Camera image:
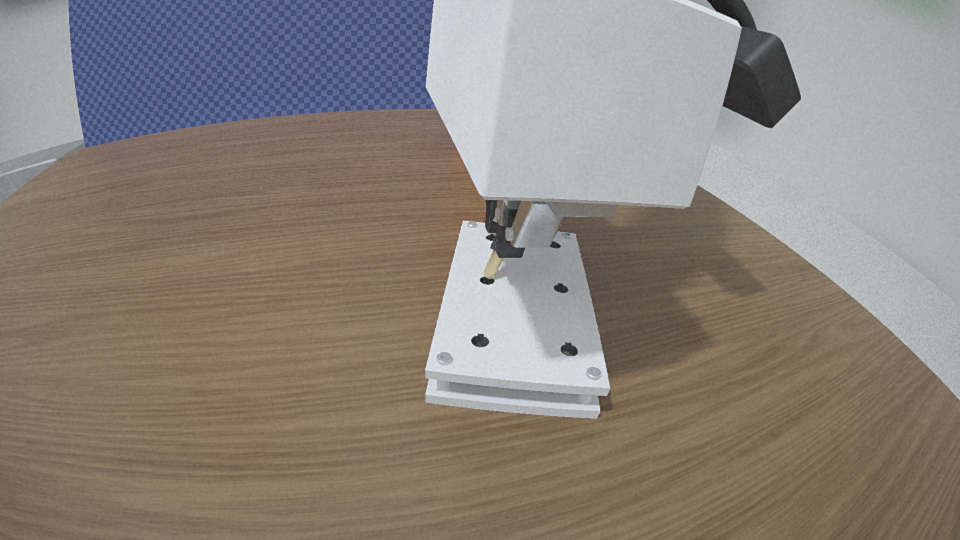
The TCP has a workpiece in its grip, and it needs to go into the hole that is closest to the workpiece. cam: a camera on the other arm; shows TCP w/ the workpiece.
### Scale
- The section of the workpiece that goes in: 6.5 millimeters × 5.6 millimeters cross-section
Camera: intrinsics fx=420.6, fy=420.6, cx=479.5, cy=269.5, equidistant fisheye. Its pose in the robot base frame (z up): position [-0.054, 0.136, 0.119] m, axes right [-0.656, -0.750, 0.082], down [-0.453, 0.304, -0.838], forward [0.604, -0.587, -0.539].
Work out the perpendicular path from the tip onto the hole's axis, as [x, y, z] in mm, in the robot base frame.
[-1.3, 1.6, 0.0]
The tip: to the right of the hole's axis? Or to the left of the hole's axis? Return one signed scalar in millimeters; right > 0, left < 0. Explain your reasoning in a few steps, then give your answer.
Tip at [488, 275], hole at [487, 280]
Gap along the axis ≈ 1.1 mm
Pushed straight in, it lands at [487, 277]
Its miss has a component of 0.4 px right
Scale that way ≈ 2.3 px/mm
Offset = 0.4 / 2.3 = 0.2 mm
So: 0.2
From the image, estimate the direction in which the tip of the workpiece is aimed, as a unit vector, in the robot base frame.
[0.09, 0.34, -0.94]
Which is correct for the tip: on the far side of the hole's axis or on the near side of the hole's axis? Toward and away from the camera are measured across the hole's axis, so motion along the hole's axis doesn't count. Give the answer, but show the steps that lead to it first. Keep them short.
Tip at [488, 275], hole at [487, 280]
Gap along the axis ≈ 1.1 mm
Pushed straight in, it lands at [487, 277]
Its miss has a component of 2.6 px to the far side
Scale that way ≈ 1.28 px/mm
Offset = 2.6 / 1.28 = 2.0 mm
So: Far side
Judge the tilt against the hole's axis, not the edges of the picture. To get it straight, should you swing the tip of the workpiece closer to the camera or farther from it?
farther
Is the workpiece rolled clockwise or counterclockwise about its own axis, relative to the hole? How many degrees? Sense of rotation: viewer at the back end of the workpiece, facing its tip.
Hard to tell from this view: probably between 9 deg clockwise and 19 deg counterclockwise. I'd look again from closer, or from another side.
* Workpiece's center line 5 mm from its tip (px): [492, 266]
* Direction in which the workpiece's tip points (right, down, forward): [-0.39, 0.85, 0.36]
